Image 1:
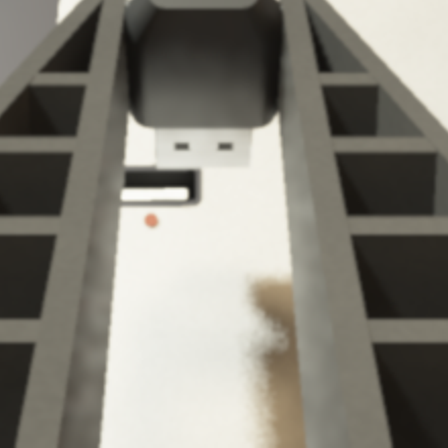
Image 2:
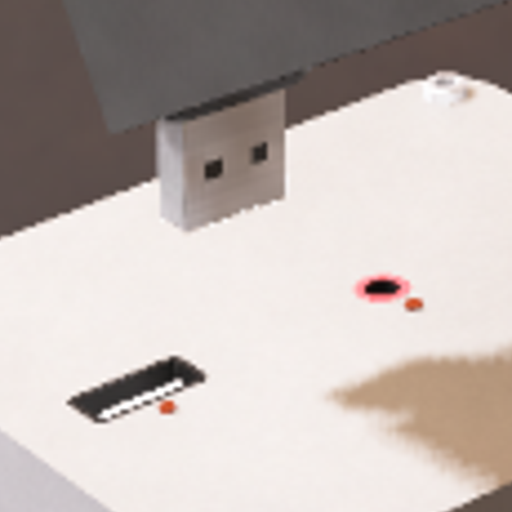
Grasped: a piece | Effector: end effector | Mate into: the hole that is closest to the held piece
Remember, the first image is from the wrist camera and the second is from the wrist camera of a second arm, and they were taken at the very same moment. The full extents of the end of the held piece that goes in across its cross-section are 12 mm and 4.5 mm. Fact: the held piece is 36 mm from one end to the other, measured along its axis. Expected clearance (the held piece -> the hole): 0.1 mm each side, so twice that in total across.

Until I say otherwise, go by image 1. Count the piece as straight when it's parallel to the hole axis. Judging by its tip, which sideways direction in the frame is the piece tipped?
Left
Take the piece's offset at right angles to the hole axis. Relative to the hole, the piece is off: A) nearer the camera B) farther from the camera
A
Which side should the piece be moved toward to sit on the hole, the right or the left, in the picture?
left
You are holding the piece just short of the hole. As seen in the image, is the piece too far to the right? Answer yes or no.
Yes
